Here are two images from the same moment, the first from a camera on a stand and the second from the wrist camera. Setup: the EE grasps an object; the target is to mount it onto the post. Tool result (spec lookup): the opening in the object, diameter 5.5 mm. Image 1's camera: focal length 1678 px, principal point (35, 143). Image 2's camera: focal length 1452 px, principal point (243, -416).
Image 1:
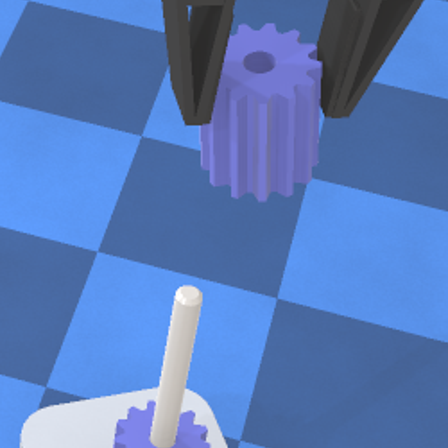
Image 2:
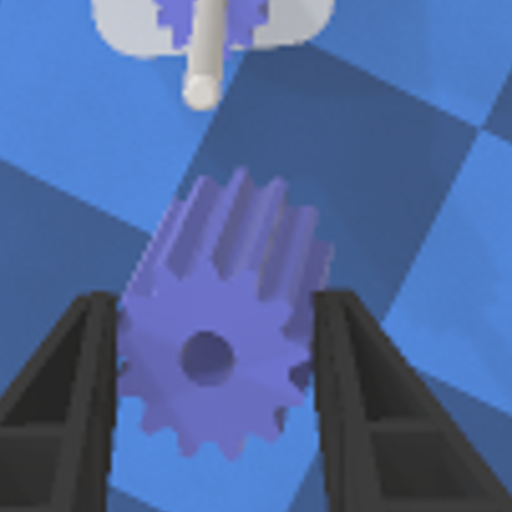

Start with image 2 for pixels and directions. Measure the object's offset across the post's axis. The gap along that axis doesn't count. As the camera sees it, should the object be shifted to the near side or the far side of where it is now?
the near side
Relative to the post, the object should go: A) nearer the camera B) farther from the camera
A
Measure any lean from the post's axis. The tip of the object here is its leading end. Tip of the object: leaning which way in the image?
Right
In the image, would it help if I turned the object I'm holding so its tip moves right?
No
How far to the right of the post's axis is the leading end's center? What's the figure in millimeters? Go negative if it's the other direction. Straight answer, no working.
6
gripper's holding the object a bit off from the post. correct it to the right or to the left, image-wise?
to the left
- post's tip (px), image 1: (189, 292)
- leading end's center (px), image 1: (258, 159)
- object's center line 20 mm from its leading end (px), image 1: (259, 73)
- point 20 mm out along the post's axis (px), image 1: (203, 218)
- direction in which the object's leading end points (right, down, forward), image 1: [0.09, 0.72, 0.69]
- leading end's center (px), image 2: (244, 256)
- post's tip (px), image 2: (201, 95)
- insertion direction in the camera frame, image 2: [0.01, 0.00, 1.00]
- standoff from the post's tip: 38 mm
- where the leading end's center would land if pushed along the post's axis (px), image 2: (246, 129)
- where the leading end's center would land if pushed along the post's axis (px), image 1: (227, 308)
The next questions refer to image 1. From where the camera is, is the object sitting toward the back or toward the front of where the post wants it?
front
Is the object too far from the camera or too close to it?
Too close to the camera, by 2 mm.
